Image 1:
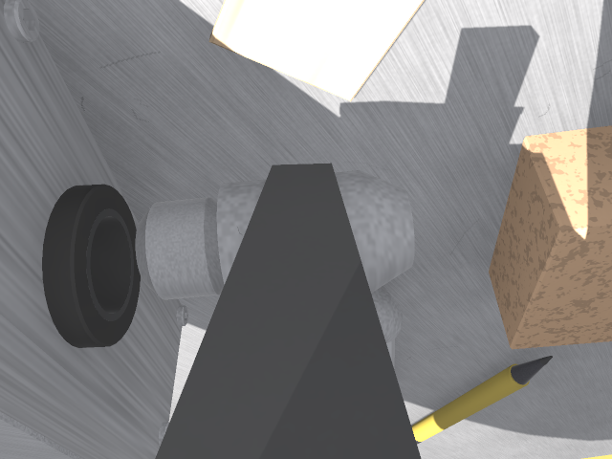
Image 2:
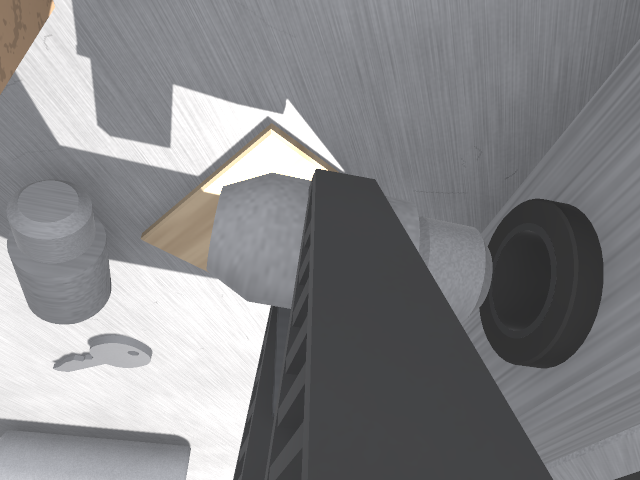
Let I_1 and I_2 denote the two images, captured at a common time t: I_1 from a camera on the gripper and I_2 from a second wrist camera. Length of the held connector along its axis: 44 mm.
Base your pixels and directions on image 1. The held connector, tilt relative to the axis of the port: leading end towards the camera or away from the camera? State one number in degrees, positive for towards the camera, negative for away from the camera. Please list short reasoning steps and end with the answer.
If it were straight, the held connector would be seen about 71° from end-on
It's seen about 71° from end-on
Its tail end leans 71 - 71 = 0°
Final answer: 0
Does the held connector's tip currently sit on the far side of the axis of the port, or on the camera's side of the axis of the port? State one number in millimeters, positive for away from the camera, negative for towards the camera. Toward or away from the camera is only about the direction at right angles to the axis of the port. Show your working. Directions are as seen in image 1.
Image 1: leading end at (147, 252), port at (112, 264)
Image 2: leading end at (475, 277), port at (519, 280)
Let g be the gap along the axis, d the offset away from image 1's camera, and s the offset downward in image 1
s ≈ -1.8 mm
In image 1 it looks 5.6 mm out along the axis: 0.92 g + 0.39 d = 5.6
In image 2 it looks 0.8 mm across the axis (down is positive): -0.95 d + 0.31 s = 0.8
Solving: g = 6.7 mm, d = -1.4 mm
Final answer: -1.4
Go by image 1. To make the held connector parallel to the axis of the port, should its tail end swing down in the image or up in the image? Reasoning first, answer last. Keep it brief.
Leading end at (147, 252)
30 mm back along its center line: (324, 235)
If it were straight, that would be at (324, 243)
The difference has a component of 8.3 px up in the image
At about 5.95 px/mm, that's 8.3 / 5.95 = 1.4 mm
Its tail end leans asin(1.4 / 30) = 3° that way, so its leading end points down in the image
Final answer: Down
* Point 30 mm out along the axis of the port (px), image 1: (286, 256)
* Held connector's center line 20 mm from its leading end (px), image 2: (361, 255)
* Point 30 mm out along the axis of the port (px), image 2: (346, 251)
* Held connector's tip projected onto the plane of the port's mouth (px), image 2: (511, 283)
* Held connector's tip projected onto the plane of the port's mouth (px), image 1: (108, 254)
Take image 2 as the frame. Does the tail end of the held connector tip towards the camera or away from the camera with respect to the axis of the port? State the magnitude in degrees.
2° away
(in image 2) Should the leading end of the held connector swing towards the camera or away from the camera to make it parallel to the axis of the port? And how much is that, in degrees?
2° away
